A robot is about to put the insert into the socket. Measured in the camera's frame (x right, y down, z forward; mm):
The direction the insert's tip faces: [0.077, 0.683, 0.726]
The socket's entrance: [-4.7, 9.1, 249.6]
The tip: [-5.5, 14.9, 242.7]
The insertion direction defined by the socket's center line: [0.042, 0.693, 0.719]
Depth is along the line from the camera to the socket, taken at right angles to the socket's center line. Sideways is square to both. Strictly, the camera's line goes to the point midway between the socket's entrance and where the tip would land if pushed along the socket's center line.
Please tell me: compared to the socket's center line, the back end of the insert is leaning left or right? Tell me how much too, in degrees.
left, 2 degrees

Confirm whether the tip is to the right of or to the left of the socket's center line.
left

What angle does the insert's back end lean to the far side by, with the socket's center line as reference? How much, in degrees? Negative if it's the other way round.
-1

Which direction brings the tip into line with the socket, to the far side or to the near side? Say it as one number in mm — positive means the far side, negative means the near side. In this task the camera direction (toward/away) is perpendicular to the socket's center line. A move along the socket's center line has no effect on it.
9
